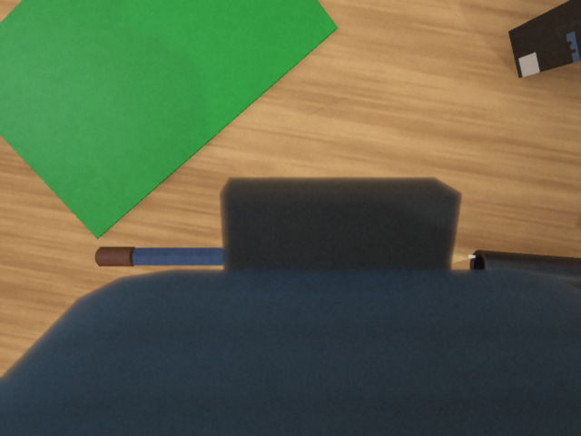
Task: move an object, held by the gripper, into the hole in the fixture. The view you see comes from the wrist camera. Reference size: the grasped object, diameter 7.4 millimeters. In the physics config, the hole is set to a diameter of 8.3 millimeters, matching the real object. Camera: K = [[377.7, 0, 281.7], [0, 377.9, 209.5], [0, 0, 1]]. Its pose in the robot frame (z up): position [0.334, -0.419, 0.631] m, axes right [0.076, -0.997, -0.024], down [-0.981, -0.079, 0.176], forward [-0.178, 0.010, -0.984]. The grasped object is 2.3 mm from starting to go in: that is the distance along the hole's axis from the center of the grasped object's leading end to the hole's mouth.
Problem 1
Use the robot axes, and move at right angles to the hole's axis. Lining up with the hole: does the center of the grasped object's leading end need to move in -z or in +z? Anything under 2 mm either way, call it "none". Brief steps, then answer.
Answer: Move down in the image ≈ 3.5 mm, along [-0.96, 0.00, 0.27]
Move away from the camera ≈ 2.4 mm, along [-0.27, 0.00, -0.96]
z: 3.5 × 0.27 + 2.4 × -0.96 = -1.4 mm
Final answer: none
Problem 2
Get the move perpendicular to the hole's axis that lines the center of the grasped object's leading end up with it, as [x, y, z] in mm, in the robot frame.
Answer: [-4.0, 0.0, -1.4]
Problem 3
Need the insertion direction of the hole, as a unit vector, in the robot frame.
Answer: [0.00, -1.00, 0.00]
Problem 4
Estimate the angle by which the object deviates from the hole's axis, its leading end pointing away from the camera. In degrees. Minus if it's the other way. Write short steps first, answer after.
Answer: If it were straight, the object would be seen about 63° from end-on
It's seen about 63° from end-on
Its tail end leans 63 - 63 = 0°
Final answer: 0
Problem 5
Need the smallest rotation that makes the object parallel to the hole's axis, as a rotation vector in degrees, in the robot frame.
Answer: [-1, 0, -4]
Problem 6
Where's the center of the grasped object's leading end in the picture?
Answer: [474, 256]
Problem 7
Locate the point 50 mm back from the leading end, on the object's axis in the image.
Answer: [339, 256]
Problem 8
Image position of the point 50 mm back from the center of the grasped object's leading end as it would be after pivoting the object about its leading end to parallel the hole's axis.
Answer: [339, 245]
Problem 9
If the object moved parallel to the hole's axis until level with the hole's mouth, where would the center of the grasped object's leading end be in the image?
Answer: [480, 257]
